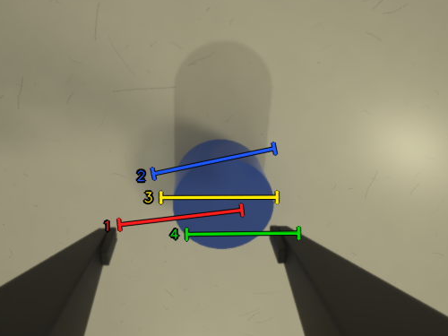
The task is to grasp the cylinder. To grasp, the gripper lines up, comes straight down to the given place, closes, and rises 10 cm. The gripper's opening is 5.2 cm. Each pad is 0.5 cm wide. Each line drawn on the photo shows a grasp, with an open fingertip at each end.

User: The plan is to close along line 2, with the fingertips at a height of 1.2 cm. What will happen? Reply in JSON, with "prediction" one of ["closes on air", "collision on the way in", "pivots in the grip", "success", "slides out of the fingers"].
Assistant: {"prediction": "slides out of the fingers"}
